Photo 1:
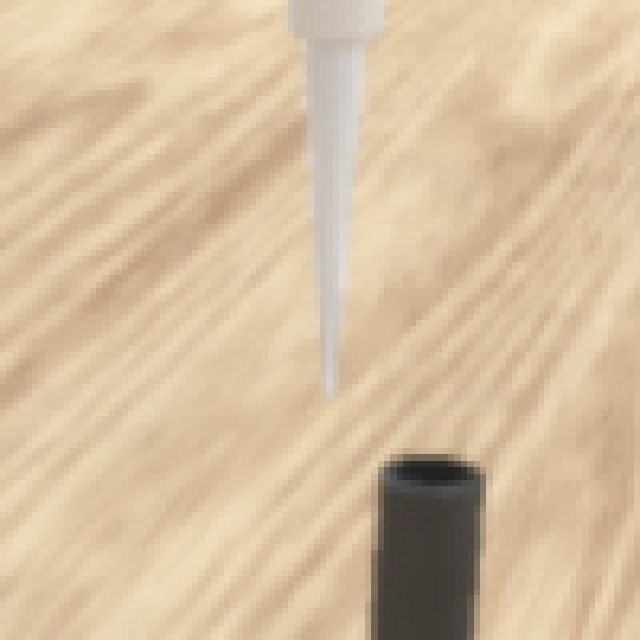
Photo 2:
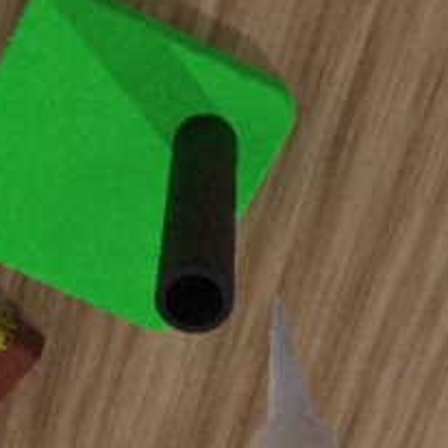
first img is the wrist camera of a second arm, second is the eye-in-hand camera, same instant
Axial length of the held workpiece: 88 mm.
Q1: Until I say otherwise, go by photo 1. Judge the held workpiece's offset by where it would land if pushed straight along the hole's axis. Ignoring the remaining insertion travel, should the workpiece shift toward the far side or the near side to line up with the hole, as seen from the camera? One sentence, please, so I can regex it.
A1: It should shift toward the far side.
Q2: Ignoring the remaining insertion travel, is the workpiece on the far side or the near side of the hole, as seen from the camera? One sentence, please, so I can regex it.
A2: It is on the near side.
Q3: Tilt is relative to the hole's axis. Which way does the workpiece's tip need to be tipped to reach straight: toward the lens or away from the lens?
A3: Toward the lens, by 2.2°.
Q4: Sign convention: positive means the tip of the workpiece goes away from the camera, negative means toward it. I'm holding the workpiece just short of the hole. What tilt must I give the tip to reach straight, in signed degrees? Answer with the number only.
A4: -2.2
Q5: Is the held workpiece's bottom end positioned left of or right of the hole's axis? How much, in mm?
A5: Left, 10.5 mm
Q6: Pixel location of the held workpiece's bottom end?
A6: (328, 392)
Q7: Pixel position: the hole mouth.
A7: (432, 471)
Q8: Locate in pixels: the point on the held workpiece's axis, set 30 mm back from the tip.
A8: (333, 87)
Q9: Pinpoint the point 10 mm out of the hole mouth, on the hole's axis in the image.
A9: (439, 375)
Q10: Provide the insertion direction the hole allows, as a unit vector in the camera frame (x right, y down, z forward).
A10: [-0.10, 0.95, 0.29]
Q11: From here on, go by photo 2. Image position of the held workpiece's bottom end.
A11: (277, 299)
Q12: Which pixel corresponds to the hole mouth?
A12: (194, 300)
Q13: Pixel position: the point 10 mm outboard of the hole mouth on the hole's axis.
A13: (191, 338)
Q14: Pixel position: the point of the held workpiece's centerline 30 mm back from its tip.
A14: (291, 421)
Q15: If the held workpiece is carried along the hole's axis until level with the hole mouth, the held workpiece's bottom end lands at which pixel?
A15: (276, 263)
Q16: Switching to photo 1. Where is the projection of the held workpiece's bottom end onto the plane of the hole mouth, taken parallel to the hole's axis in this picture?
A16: (322, 488)
